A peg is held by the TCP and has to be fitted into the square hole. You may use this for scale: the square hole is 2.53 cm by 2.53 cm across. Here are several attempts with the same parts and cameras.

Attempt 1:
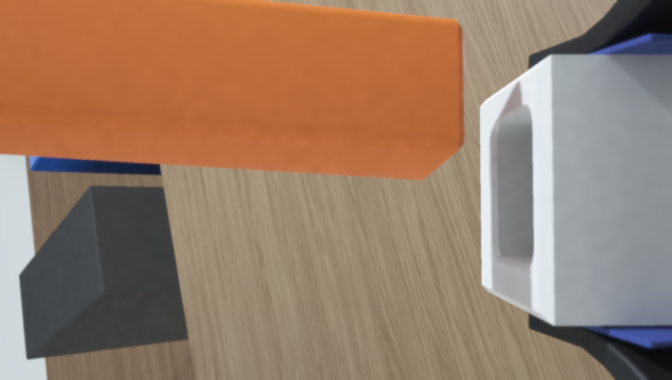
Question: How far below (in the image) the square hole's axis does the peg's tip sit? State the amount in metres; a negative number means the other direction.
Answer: -0.0148
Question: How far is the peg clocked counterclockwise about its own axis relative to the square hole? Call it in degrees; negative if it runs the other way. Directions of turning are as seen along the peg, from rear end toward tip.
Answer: 11.1
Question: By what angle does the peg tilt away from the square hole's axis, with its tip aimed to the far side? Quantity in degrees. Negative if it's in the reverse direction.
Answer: 7.5
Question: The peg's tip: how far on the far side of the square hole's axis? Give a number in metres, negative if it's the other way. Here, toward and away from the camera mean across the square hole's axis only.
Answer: 0.0026
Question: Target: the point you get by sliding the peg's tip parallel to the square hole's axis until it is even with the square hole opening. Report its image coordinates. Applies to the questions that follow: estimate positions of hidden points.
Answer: (507, 104)

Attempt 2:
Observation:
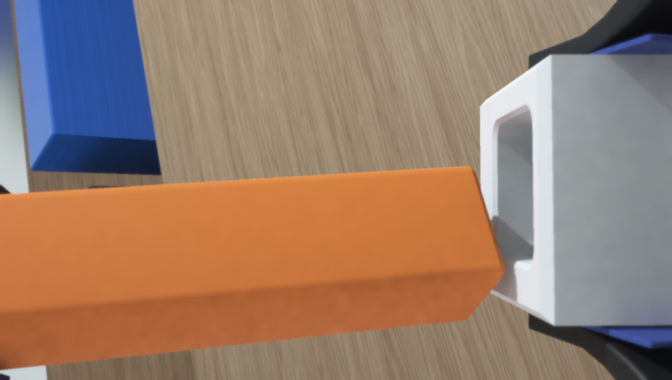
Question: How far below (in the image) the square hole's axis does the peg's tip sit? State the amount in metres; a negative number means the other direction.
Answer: 0.0102
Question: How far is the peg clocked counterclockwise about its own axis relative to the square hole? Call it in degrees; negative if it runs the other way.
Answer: 28.9
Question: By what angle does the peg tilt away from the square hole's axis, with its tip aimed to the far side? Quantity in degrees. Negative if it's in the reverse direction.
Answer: 10.6
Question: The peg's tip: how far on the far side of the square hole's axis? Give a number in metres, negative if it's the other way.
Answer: 0.0113
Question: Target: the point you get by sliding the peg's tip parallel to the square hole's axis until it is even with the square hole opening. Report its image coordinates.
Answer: (495, 244)

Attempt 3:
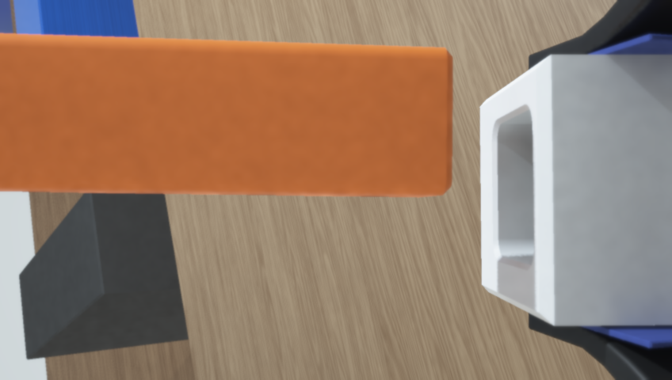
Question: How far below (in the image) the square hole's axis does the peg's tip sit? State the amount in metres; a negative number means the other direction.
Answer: -0.0105
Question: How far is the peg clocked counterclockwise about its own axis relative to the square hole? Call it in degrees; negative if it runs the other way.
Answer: 0.0
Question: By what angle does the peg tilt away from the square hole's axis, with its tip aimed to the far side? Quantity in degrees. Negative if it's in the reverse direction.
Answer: 4.1
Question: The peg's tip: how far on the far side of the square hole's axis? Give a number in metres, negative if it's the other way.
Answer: -0.0027
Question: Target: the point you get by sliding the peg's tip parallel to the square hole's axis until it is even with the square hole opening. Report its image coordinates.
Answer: (515, 128)

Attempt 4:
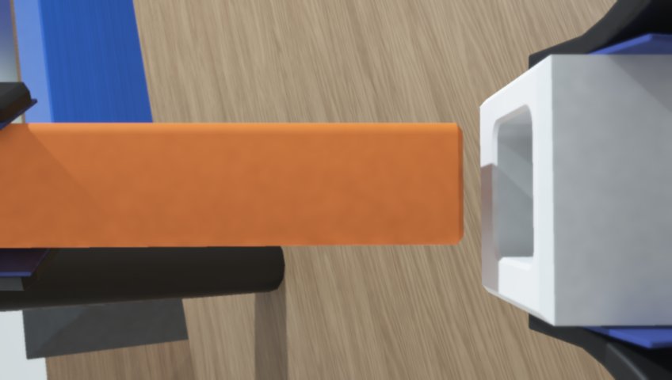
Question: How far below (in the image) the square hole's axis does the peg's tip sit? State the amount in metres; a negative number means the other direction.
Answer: -0.0007
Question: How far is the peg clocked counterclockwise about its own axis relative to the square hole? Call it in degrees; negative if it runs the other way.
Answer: -0.1
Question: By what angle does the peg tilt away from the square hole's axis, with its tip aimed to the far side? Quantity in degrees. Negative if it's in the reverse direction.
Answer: 1.6
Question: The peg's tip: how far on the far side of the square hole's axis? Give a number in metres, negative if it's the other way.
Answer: 0.0196
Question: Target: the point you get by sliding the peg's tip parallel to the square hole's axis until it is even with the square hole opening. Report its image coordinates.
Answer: (485, 185)

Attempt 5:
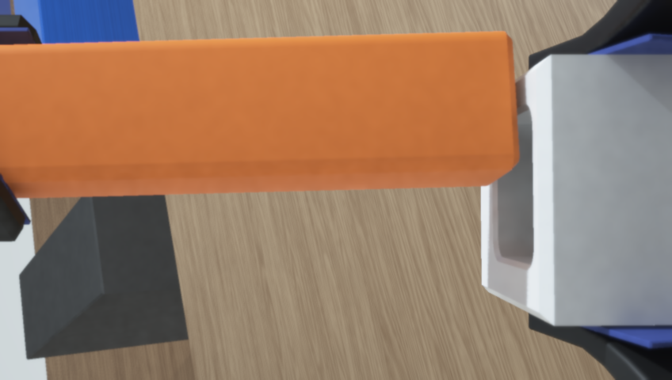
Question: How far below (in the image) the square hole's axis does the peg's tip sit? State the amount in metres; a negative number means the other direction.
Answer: -0.0132
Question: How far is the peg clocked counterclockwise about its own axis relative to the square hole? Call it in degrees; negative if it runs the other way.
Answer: 6.2
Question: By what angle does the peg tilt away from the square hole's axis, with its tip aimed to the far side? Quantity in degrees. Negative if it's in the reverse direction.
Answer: -1.0
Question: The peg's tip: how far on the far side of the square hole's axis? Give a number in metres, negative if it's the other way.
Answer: 0.0018
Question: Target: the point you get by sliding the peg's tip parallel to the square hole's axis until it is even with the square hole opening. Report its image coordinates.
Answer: (508, 113)
